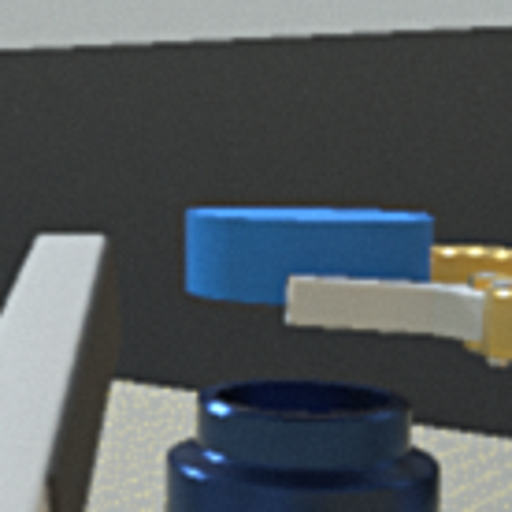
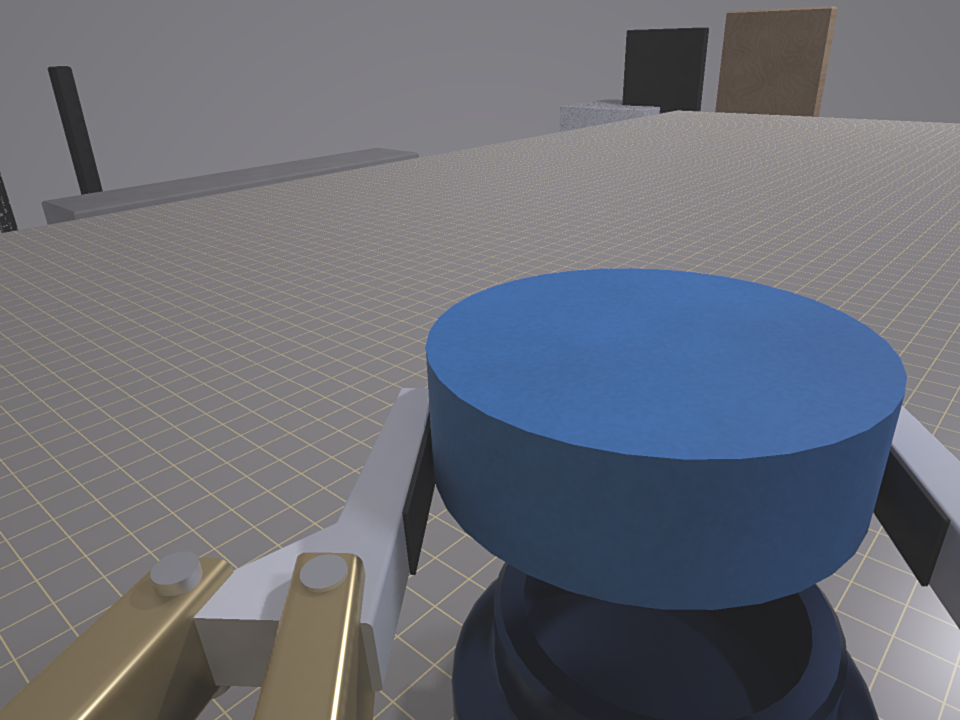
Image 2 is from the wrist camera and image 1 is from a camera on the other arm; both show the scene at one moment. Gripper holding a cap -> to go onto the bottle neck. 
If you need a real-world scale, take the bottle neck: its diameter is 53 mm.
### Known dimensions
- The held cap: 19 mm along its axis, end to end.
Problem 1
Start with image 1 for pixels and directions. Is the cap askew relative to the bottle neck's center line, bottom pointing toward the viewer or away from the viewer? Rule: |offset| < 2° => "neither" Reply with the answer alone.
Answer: neither

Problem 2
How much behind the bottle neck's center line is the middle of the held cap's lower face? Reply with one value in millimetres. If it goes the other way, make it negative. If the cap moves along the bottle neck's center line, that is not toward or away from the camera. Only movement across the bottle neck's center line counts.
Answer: -5.4

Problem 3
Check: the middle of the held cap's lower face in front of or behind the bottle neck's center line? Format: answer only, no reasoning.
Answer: in front
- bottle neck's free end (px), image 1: (303, 396)
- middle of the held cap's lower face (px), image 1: (307, 292)
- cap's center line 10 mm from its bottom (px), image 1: (308, 250)
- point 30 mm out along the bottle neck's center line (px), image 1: (305, 274)
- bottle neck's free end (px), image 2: (661, 598)
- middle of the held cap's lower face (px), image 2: (638, 457)
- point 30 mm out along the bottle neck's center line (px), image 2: (680, 434)
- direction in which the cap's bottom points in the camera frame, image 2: [0.02, 0.91, 0.42]
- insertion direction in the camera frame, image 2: [0.02, 0.91, 0.42]
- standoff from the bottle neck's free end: 26.1 mm
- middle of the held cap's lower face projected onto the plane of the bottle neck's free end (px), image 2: (626, 596)
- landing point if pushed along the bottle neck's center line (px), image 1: (305, 400)
